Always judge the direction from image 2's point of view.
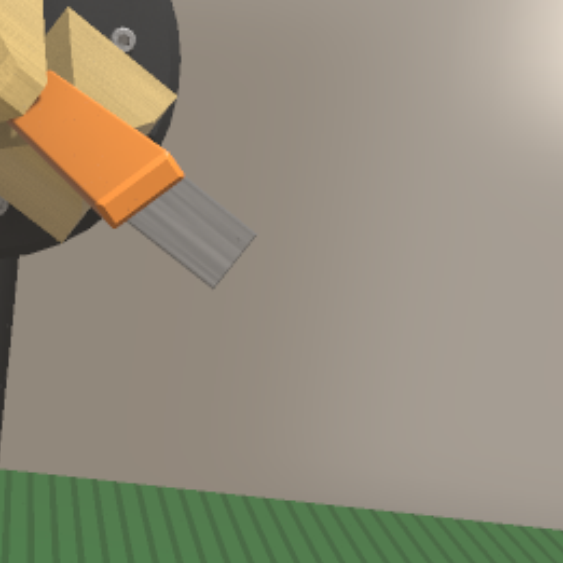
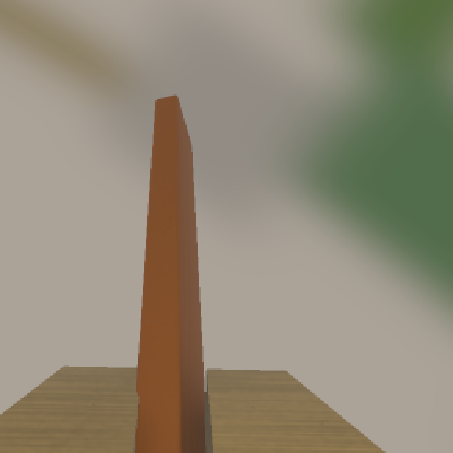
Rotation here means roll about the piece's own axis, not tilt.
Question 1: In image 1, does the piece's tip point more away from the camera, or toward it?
toward
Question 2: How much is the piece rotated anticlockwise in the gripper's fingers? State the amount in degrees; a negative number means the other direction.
16
